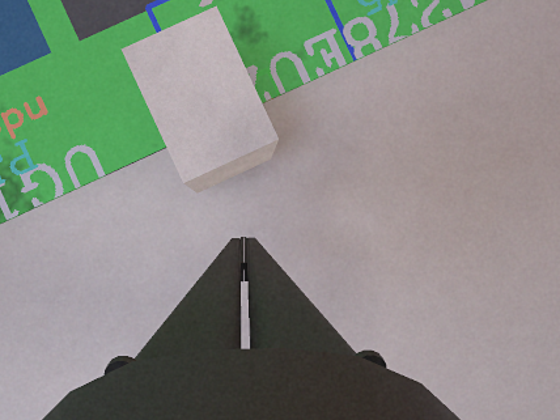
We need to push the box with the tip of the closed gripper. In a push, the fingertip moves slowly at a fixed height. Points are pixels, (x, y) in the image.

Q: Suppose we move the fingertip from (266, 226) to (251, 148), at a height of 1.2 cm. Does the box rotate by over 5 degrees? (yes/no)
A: yes
